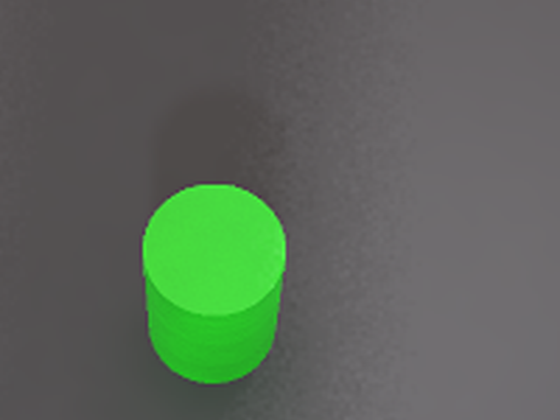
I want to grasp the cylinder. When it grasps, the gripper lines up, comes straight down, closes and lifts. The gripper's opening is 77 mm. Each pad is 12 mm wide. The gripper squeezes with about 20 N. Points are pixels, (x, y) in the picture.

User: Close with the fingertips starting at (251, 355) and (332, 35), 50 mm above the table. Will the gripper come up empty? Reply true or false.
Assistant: true
